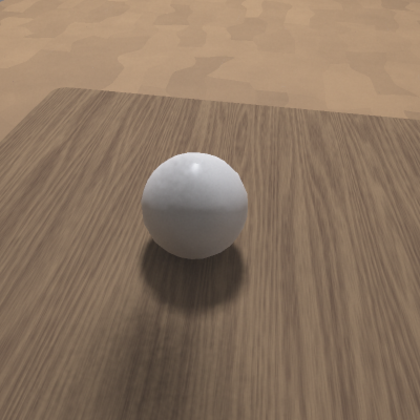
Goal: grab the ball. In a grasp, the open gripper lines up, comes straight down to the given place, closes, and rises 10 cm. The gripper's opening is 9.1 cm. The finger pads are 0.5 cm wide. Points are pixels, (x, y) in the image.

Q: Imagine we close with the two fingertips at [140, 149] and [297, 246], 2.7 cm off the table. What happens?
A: It's held firmly, and lifts cleanly.
